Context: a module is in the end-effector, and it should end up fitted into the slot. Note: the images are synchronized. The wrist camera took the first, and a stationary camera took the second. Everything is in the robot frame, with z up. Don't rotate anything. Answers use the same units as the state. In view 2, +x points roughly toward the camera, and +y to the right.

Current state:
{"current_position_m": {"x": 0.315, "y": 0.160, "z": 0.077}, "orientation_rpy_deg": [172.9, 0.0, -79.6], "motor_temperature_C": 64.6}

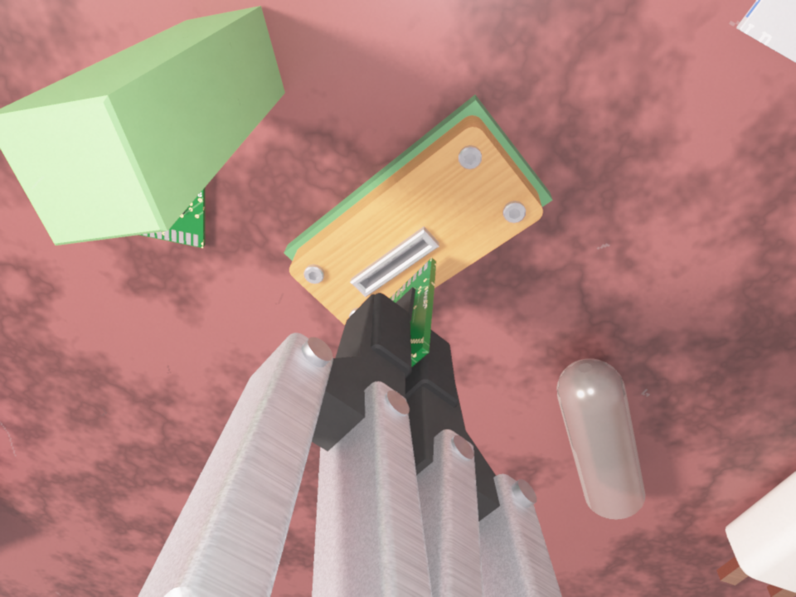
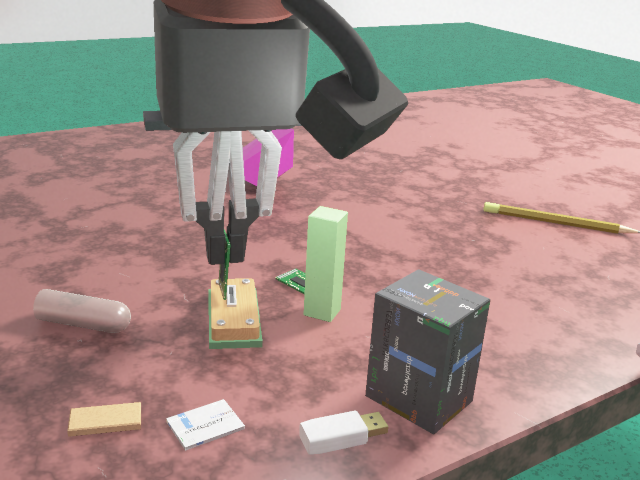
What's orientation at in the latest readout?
[172.9, 0.0, -79.6]

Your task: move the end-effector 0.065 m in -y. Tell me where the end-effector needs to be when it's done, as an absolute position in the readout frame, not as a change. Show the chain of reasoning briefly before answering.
Now at {"x": 0.315, "y": 0.160, "z": 0.077}
Move by {"x": 0.000, "y": -0.065, "z": 0.000}
x: 0.315 + 0.000 = 0.315
y: 0.160 - 0.065 = 0.095
z: 0.077 + 0.000 = 0.077
Final answer: {"x": 0.315, "y": 0.095, "z": 0.077}
